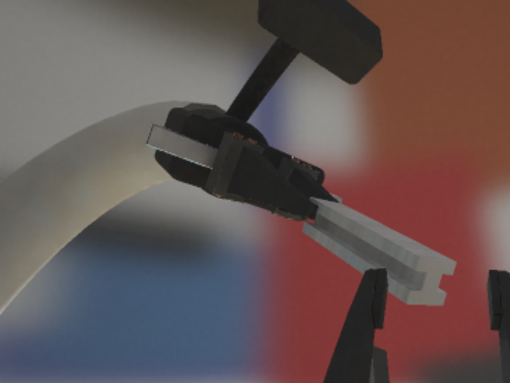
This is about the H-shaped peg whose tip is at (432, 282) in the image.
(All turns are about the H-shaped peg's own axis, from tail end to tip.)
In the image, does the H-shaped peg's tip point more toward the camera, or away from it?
Toward
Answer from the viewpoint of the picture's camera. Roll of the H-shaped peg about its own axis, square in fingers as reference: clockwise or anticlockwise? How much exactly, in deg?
Anticlockwise, 8.2°
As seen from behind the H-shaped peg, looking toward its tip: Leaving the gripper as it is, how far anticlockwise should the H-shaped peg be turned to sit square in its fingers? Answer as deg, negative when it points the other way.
8.2
